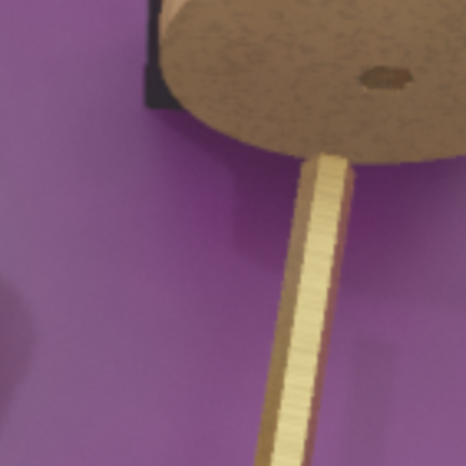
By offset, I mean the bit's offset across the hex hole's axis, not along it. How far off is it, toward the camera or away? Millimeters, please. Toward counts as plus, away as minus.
+2.0 mm
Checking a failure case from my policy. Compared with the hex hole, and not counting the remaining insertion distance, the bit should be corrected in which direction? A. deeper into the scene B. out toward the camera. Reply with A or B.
A
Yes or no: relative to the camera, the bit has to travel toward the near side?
No
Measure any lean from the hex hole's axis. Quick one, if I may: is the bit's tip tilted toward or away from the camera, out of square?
Away
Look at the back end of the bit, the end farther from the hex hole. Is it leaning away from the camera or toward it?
Toward it
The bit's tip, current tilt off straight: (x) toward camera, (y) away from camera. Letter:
y
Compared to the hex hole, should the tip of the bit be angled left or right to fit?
Left.
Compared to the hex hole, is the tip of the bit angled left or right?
Right.
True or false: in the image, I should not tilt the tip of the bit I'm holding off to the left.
False
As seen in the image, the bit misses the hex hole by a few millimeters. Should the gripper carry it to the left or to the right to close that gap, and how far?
To the right, 4.8 mm
